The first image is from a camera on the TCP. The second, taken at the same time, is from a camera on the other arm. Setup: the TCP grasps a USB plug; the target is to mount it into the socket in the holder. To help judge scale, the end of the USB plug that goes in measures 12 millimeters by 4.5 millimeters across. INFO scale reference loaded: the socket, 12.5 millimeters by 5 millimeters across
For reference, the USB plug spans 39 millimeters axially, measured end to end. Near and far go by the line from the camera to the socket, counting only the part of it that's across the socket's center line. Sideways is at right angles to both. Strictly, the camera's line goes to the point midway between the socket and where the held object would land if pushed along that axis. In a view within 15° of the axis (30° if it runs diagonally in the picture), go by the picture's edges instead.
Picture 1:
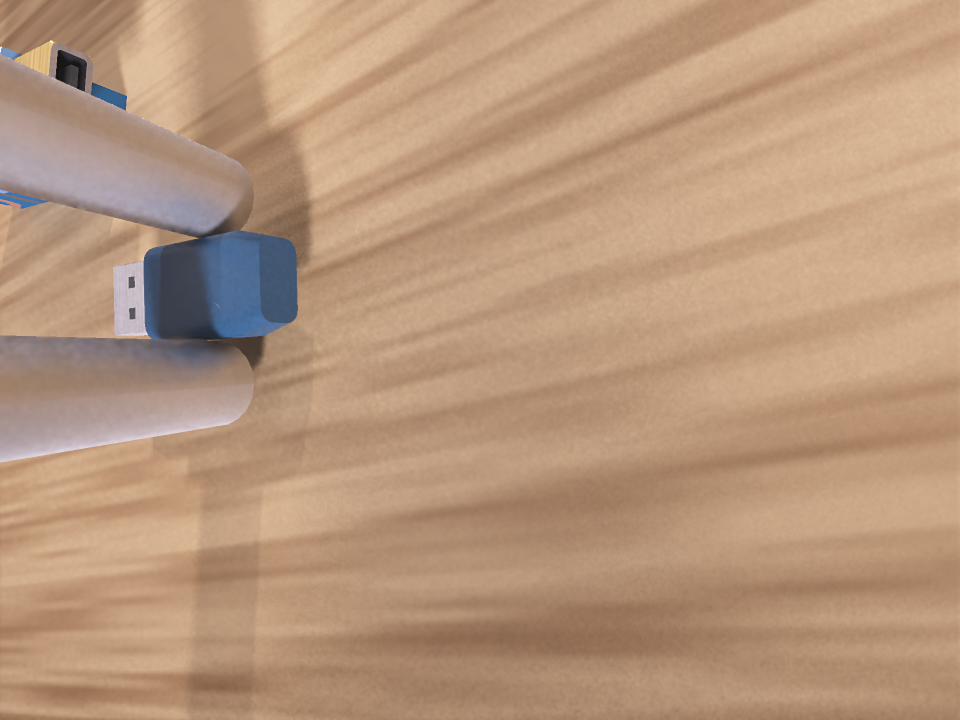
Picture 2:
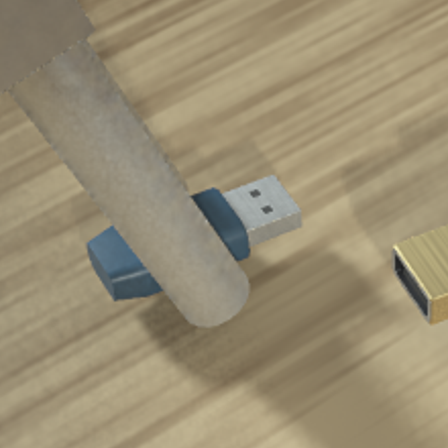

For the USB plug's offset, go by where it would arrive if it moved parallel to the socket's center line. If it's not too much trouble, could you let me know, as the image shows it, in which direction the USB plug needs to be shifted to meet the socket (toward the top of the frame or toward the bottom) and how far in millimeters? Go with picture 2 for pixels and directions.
Toward the bottom of the frame, 22.8 mm

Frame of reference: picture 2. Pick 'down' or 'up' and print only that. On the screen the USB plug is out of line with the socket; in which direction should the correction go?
down

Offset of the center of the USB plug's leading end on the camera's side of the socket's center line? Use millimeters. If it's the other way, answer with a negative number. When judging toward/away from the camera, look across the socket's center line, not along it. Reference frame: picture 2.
-30.1

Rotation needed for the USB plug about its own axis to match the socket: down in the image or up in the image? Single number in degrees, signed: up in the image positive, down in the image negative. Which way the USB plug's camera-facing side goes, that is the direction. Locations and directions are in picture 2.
-5

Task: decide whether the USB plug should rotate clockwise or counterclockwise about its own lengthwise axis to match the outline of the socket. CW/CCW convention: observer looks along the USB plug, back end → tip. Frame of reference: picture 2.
Clockwise

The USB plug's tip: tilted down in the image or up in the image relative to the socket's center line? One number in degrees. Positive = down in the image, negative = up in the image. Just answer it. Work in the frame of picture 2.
-1

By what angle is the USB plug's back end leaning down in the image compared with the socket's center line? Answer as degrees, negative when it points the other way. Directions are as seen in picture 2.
1
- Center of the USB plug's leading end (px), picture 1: (125, 301)
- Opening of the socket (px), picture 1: (69, 89)
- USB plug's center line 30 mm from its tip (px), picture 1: (237, 285)
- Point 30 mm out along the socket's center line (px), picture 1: (171, 45)
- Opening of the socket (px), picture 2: (411, 285)
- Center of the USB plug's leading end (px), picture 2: (288, 200)
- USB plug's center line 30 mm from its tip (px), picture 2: (146, 254)
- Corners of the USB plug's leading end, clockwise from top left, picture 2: (273, 173), (301, 209), (303, 227), (276, 191)
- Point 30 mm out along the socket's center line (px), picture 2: (261, 343)
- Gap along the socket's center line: 7.4 mm
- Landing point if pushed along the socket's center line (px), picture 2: (322, 187)
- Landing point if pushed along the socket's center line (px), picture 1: (102, 303)
